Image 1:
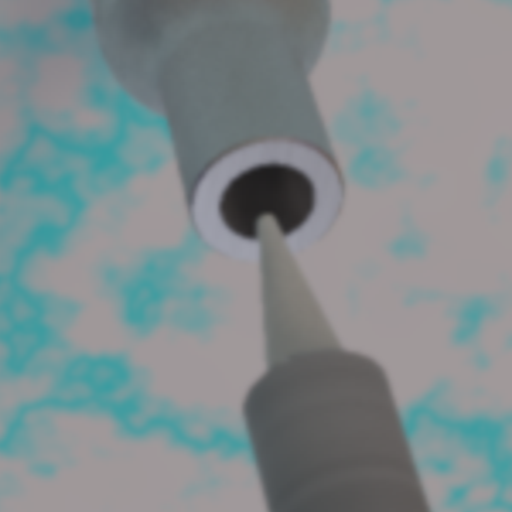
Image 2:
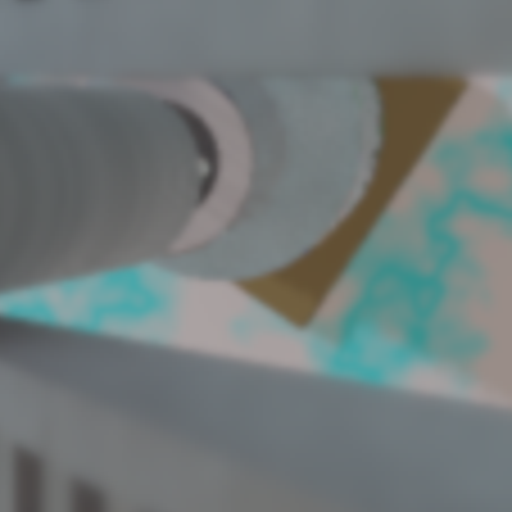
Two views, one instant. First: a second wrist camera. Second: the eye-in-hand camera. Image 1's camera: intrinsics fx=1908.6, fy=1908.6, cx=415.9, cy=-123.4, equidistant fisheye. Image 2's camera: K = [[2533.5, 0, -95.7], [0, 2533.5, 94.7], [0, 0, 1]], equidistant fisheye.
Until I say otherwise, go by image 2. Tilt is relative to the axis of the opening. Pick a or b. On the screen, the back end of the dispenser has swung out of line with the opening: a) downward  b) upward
b

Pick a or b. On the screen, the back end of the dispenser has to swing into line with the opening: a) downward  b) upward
a
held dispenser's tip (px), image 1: [265, 221]
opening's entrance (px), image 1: [267, 202]
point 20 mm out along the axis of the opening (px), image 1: [309, 341]
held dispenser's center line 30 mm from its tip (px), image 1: [341, 485]
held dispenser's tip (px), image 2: [197, 168]
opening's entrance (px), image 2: [159, 160]
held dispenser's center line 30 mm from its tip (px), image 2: [66, 181]
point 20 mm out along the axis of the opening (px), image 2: [115, 178]
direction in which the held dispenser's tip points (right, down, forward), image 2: [0.39, 0.00, 0.92]
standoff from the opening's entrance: 7.4 mm
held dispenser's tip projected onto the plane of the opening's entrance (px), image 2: [211, 162]
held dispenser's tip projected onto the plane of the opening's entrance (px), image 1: [251, 172]
